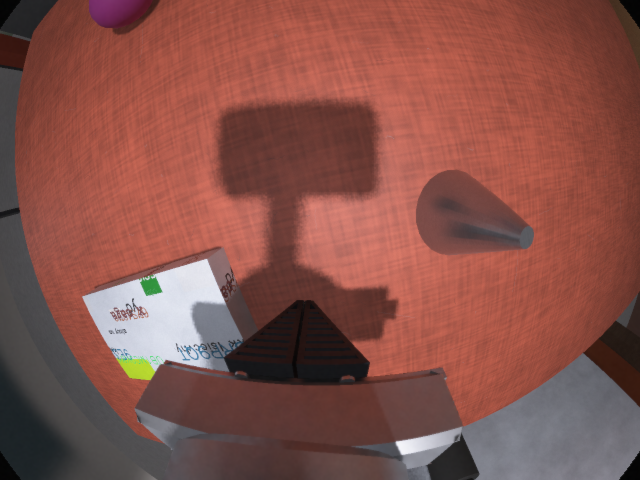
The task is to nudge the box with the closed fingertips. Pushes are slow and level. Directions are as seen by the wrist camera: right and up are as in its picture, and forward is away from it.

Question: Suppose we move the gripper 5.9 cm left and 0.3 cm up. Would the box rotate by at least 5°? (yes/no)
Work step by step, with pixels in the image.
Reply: The push goes from (305, 307) to (200, 297).
In the image, it goes mostly left.
The center of mass is at (160, 329).
The push's line passes above the center of mass.
Pushing left, above the center of mass, turns it counterclockwise.
Answer: yes

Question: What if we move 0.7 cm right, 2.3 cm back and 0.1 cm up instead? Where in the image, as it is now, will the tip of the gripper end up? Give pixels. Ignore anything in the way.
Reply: (319, 321)
